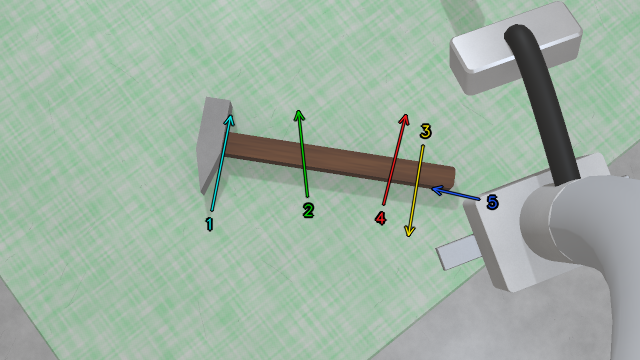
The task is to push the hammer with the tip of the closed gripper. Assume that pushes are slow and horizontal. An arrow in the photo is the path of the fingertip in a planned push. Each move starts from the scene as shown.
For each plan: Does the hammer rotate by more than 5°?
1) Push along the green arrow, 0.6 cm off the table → Yes
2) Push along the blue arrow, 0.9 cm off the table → No
